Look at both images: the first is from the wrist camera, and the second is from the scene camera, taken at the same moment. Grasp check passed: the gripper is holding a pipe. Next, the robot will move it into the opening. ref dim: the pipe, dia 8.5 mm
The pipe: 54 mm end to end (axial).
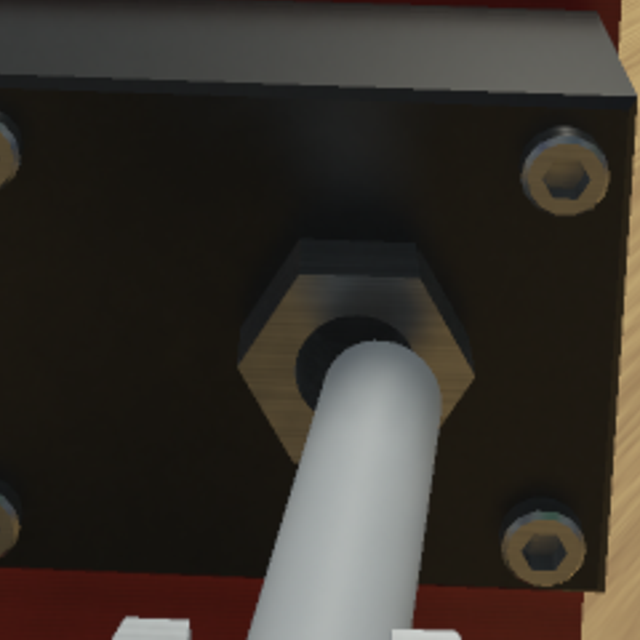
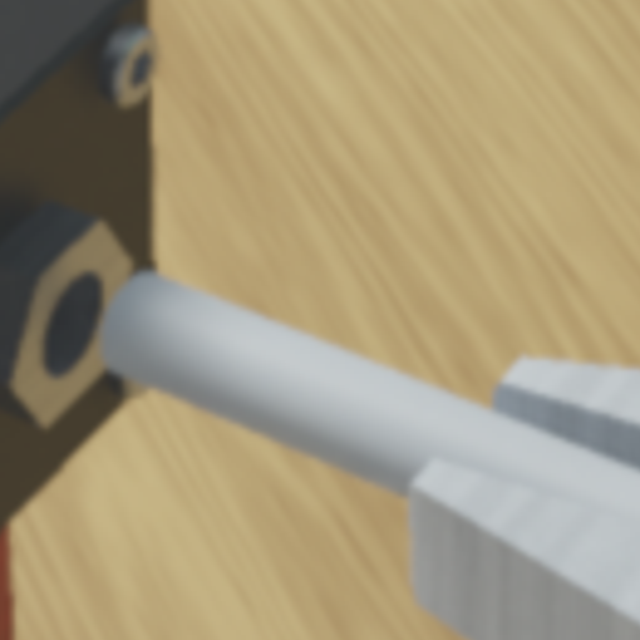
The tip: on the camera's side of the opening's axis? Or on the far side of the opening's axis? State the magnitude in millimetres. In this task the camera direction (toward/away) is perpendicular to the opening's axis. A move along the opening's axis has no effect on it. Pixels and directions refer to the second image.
0 mm

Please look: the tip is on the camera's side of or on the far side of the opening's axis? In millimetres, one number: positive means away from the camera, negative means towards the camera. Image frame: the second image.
0

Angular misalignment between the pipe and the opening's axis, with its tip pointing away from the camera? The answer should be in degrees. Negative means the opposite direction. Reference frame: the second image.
11.1

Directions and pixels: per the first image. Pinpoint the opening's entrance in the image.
(356, 371)

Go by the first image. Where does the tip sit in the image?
(381, 399)

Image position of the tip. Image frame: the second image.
(136, 323)

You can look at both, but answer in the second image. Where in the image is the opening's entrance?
(73, 324)

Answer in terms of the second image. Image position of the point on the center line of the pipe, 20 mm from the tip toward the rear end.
(334, 406)

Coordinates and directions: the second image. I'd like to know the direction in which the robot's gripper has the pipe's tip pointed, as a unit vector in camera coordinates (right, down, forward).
[-0.71, -0.28, 0.65]

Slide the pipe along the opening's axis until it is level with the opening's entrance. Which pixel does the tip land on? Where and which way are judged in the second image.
(84, 302)

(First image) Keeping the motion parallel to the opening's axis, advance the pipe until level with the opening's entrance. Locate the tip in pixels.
(379, 359)
